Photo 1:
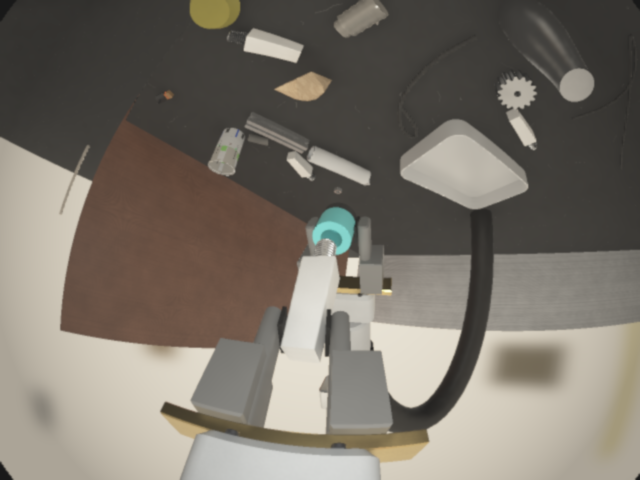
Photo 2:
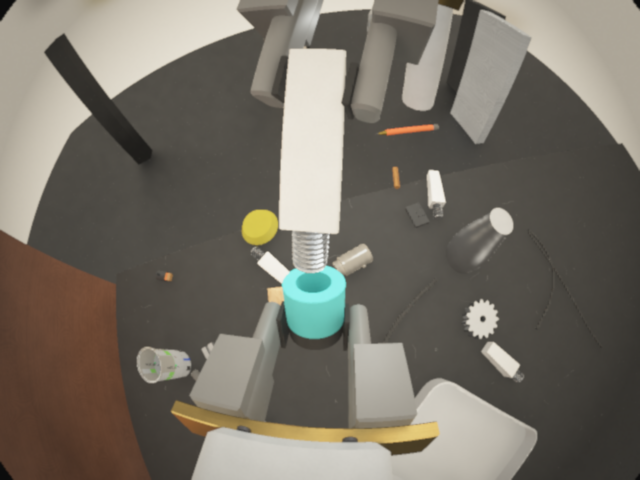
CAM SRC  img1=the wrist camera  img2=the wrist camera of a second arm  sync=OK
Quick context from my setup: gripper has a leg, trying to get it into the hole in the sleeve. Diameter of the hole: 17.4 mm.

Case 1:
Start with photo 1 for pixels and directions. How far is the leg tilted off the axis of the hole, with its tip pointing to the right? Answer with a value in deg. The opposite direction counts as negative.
-6.1
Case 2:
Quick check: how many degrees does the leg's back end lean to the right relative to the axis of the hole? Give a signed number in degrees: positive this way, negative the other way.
6.1
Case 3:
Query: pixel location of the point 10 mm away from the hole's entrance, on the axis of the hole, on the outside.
(328, 246)
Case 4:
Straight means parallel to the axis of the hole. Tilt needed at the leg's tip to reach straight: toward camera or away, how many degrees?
Away, 2.4°
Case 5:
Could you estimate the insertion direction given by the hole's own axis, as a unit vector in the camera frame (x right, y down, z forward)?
[0.24, -0.55, 0.80]
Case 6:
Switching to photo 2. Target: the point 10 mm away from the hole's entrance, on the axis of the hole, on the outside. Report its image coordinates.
(312, 264)
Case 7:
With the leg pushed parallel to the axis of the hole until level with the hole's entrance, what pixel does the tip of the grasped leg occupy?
(310, 281)
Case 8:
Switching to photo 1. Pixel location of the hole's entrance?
(331, 239)
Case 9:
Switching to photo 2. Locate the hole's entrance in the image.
(313, 281)
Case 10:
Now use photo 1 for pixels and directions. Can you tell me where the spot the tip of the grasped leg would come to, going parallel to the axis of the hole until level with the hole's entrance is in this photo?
(329, 238)
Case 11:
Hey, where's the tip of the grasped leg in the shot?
(326, 246)
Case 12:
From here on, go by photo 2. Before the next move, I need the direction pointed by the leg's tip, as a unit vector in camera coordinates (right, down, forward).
[-0.06, 0.84, 0.54]
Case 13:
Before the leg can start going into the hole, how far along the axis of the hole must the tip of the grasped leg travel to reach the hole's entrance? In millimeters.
10 mm
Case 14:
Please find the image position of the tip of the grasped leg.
(309, 263)
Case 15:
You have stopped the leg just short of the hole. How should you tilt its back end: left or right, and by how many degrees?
Left, 3.8°
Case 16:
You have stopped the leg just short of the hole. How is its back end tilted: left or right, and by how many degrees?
Right, 3.8°
